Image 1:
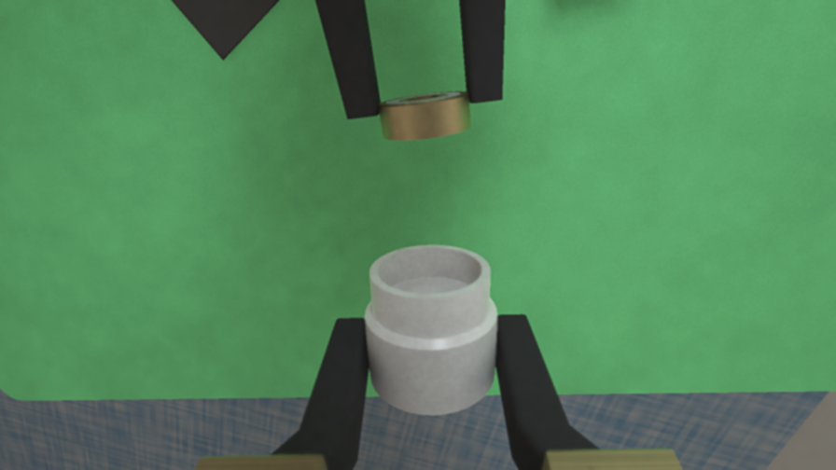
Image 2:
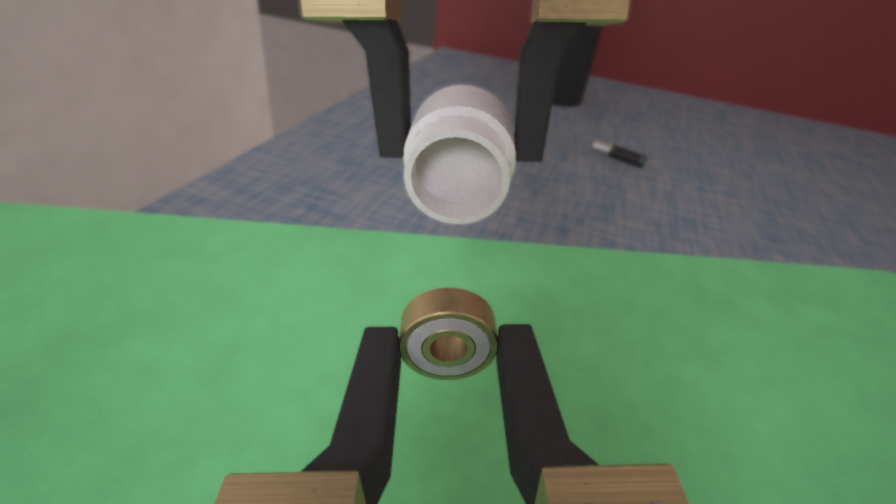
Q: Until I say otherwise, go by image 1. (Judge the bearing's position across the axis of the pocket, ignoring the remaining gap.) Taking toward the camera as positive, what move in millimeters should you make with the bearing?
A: 19.7 mm
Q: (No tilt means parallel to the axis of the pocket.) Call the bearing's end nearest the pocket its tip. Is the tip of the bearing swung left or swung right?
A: It's swung right.
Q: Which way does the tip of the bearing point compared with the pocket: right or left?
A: Right
